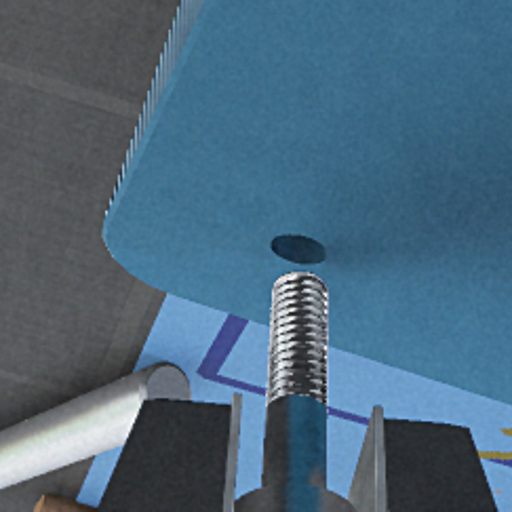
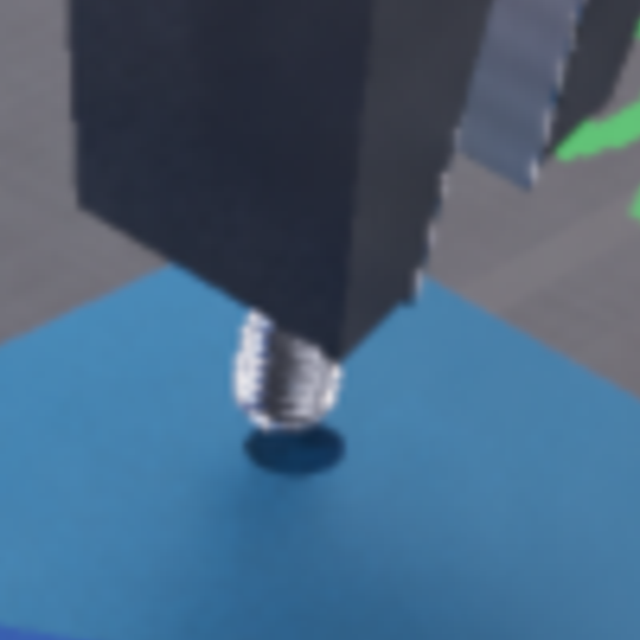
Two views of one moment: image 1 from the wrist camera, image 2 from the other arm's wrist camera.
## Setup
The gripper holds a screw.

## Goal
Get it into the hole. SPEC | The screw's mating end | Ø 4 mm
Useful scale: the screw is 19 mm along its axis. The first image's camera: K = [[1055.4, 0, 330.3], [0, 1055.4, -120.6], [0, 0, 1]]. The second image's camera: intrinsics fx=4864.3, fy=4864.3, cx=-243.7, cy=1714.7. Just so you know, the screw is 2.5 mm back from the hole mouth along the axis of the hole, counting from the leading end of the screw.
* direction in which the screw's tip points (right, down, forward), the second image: [-0.07, 0.49, 0.87]
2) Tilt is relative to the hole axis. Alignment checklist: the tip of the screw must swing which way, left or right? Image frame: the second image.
right
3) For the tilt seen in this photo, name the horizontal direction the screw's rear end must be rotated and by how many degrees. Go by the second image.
Left, 6°
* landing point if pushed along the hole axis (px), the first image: (306, 254)
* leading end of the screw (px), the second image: (282, 396)
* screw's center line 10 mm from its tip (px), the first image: (295, 425)
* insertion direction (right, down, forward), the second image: [0.01, 0.68, 0.74]
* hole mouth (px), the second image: (295, 446)
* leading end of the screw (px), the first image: (300, 287)
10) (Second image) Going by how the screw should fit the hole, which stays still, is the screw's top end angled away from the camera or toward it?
The top end is angled 12 degrees toward the camera.
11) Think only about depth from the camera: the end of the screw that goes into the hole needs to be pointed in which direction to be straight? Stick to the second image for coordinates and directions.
Toward the camera
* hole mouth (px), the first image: (299, 249)
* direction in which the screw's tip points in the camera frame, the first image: [0.01, -0.53, 0.85]
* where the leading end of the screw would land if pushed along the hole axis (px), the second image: (278, 450)
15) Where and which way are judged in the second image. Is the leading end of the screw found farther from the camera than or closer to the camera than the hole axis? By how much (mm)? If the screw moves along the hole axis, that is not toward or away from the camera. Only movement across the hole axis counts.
closer, 0.3 mm
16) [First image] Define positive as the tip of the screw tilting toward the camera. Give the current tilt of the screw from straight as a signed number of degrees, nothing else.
-12
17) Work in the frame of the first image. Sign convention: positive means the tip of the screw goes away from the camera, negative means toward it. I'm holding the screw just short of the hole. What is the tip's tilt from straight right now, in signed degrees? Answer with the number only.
12
